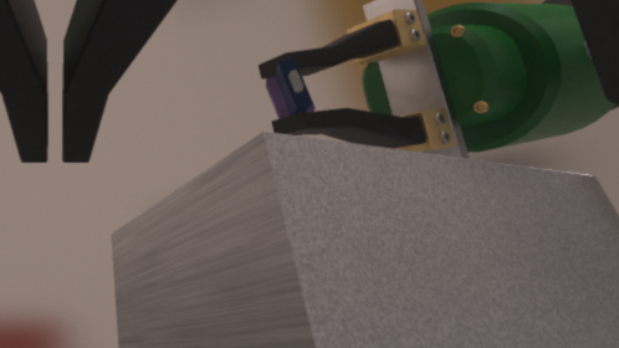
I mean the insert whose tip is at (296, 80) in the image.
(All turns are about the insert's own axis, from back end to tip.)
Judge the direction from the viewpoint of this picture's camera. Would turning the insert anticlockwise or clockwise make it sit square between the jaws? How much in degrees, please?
Clockwise, 8°
